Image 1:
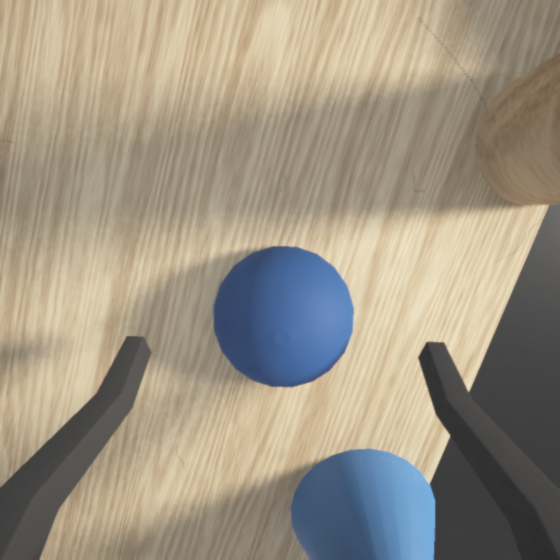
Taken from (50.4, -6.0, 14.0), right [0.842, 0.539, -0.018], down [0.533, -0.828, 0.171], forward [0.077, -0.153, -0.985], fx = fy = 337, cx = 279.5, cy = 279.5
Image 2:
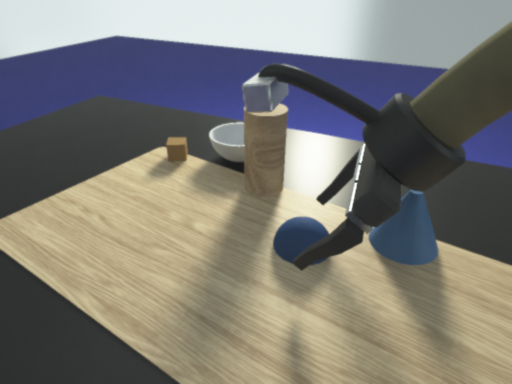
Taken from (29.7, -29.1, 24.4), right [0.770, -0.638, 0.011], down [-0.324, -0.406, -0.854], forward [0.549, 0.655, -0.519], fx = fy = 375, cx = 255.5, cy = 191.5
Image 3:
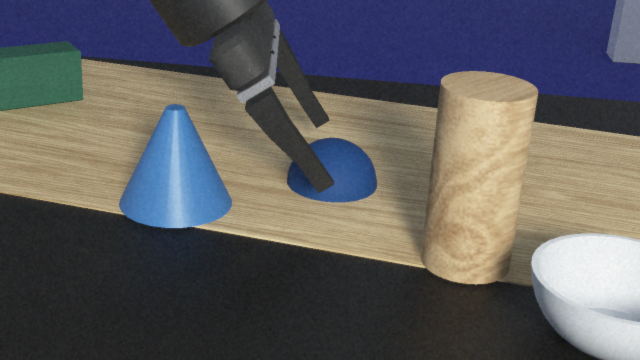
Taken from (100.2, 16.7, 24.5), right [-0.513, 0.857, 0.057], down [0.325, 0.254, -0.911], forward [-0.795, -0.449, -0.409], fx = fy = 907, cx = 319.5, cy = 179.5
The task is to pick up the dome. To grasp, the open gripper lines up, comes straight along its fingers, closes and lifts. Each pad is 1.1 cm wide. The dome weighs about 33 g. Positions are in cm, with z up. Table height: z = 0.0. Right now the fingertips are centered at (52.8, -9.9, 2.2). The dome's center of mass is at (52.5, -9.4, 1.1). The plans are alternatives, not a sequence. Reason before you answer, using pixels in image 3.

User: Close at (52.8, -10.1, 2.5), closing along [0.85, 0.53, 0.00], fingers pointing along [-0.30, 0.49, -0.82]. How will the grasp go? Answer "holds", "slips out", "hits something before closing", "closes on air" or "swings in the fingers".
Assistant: Open fingertips: (320, 119) and (323, 179)
Their height above the table: 2.5 cm
Way in: clear.
The fingers overlap it by 0.5 cm from their tips.
They meet a corner or a slope.
That's too steep for friction to hold.
Answer: slips out

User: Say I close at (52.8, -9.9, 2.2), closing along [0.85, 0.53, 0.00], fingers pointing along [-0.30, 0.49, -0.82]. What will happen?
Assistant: Open fingertips: (322, 124) and (326, 184)
Their height above the table: 2.2 cm
Way in: clear.
The fingers overlap it by 0.8 cm from their tips.
They meet a corner or a slope.
That's too steep for friction to hold.
Answer: It slips out of the fingers as they lift.

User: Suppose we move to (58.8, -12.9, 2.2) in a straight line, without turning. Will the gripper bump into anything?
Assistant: Path of the gripper's tip: (324, 152) to (232, 169)
Height above the table: 2.2 cm to 2.2 cm
Nothing is in the way.
Answer: No.
